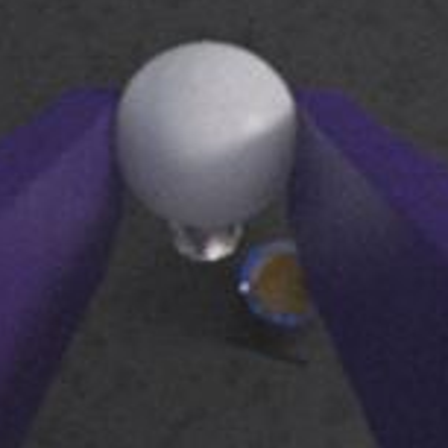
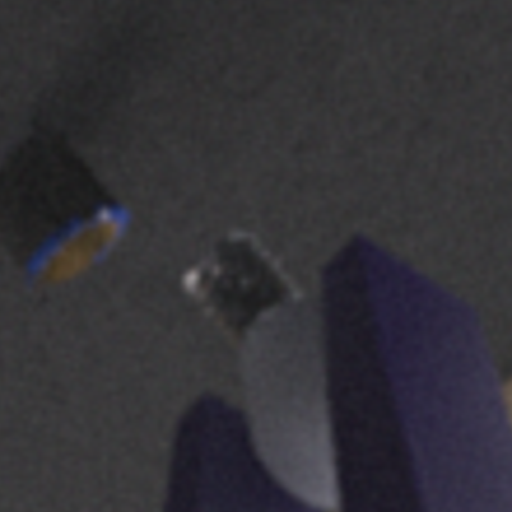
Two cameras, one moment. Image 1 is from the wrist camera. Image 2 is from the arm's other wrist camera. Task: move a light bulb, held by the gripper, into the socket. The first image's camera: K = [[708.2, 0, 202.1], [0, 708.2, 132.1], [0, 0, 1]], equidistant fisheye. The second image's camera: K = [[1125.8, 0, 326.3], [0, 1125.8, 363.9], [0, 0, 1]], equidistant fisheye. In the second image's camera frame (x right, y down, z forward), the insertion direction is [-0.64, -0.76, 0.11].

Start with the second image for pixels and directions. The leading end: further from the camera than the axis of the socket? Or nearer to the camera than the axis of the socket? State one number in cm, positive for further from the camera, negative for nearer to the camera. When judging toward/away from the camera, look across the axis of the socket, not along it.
-0.83
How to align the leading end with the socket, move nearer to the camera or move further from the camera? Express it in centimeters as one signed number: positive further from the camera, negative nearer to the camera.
0.83
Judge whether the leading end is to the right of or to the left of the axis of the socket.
right
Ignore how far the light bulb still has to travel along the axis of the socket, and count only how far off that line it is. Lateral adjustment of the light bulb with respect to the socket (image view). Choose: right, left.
Left
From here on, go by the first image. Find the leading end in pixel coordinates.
(205,231)
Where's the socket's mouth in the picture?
(286,281)
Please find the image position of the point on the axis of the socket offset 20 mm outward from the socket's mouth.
(297,236)
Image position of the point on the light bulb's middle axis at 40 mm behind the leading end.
(206,102)
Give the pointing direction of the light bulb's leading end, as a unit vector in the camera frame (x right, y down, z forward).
[0.00, 0.61, 0.79]
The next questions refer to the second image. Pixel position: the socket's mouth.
(81,251)
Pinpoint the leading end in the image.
(216,257)
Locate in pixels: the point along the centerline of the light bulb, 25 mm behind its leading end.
(319,377)
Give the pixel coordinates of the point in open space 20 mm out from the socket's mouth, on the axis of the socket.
(154,341)
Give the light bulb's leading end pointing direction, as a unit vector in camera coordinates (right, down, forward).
[-0.65, -0.75, 0.12]
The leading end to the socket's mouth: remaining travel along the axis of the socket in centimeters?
1.80 cm
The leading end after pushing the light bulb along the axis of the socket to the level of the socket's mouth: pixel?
(147,175)
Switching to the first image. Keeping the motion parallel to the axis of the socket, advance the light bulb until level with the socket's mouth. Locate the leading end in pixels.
(204,272)
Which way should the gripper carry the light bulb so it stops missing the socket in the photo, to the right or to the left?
It should carry it to the right.
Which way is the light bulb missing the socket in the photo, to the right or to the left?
It's missing it to the left.
